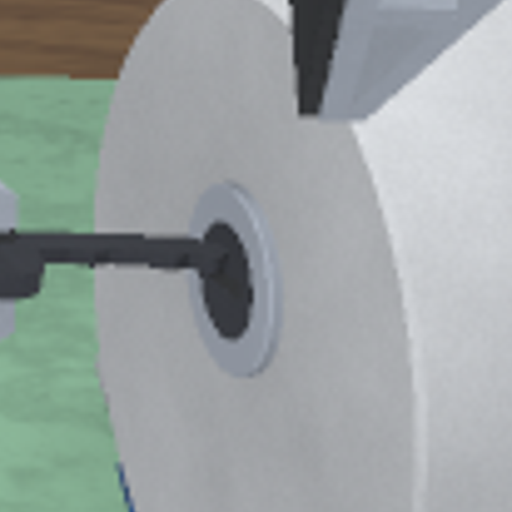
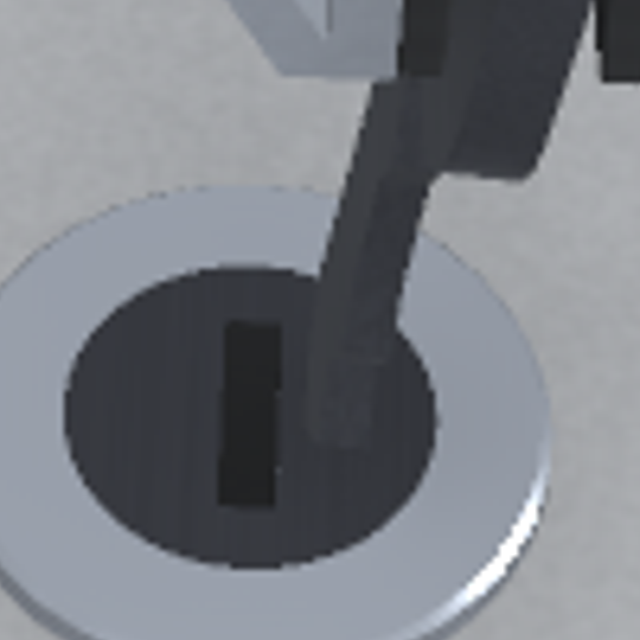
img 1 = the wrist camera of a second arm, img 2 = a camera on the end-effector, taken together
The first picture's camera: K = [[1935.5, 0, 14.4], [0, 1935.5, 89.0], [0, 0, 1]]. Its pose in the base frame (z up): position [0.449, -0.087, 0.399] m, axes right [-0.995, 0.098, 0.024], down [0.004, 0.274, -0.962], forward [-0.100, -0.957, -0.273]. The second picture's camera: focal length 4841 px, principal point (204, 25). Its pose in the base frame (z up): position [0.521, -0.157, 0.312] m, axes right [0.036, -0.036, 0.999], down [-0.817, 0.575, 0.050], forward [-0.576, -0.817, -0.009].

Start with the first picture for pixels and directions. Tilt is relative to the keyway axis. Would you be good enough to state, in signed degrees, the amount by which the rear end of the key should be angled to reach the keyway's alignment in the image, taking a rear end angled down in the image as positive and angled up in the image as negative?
+7°
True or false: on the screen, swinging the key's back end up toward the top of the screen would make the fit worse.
True
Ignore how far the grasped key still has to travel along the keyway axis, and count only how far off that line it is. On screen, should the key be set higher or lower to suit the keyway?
lower
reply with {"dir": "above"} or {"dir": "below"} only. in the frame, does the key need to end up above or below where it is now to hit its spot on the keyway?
{"dir": "below"}
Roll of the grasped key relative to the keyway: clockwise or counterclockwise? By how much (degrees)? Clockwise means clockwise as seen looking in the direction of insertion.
Counterclockwise, 1°
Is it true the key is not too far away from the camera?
Yes
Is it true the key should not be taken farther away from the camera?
No
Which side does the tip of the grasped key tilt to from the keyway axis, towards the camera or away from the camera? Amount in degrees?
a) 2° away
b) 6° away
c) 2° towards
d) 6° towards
a
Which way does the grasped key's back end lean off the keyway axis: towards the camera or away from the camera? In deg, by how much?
Towards, 2°
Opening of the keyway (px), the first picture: (225, 280)
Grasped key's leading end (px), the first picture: (223, 255)
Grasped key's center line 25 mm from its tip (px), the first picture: (30, 250)
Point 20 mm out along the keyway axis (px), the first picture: (71, 298)
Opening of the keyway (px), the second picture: (250, 414)
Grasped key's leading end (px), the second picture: (329, 404)
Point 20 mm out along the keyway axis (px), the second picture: (268, 83)
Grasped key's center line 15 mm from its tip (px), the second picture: (401, 162)
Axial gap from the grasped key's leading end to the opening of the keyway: 0.3 mm
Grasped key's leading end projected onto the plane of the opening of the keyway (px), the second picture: (329, 408)
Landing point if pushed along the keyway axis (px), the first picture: (225, 255)
